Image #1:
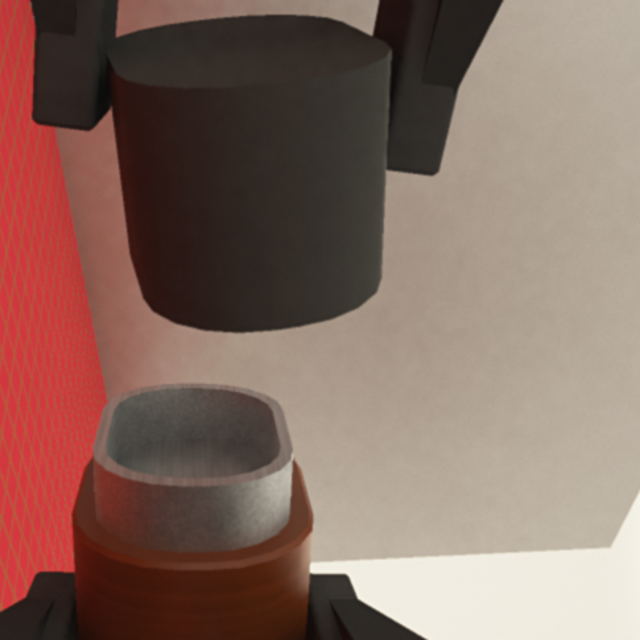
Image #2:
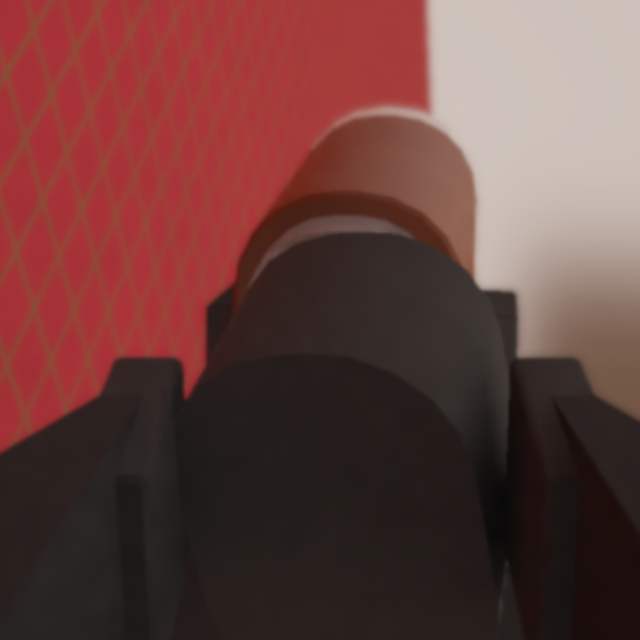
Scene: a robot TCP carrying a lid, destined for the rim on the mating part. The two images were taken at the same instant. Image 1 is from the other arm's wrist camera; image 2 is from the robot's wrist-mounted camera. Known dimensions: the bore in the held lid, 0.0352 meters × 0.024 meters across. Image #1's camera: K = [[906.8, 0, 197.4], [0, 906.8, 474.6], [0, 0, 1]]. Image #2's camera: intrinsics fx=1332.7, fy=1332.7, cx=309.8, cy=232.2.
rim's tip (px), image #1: (193, 427)
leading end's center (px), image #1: (248, 262)
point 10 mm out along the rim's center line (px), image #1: (193, 349)
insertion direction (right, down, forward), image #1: [-0.01, 0.91, 0.41]
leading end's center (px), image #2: (380, 397)
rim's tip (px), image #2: (340, 372)
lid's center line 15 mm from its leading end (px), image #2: (353, 483)
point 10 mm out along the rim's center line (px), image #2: (330, 403)
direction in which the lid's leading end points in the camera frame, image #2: [0.22, -0.43, 0.88]
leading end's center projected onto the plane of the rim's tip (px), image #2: (395, 336)
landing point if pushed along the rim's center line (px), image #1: (243, 414)
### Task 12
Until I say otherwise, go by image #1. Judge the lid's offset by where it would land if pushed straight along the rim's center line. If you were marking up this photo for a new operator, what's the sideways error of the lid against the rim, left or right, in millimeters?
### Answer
Right, 6.3 mm
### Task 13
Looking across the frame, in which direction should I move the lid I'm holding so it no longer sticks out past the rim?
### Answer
To the left.
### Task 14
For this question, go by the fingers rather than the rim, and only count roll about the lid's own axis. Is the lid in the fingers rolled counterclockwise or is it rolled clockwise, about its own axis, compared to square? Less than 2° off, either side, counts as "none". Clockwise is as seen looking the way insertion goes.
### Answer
counterclockwise
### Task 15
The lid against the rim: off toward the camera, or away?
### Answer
away
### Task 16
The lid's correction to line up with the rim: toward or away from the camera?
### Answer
Toward
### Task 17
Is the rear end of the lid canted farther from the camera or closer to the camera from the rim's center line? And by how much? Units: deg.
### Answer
11° closer
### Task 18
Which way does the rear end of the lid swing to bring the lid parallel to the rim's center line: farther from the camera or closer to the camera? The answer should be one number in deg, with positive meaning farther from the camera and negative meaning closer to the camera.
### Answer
11
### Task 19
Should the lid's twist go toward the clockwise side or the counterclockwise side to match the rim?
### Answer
clockwise
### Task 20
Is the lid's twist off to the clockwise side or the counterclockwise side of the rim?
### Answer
counterclockwise
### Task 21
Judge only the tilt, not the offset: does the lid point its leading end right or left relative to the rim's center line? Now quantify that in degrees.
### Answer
5° right
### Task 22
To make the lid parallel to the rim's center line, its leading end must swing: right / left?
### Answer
left
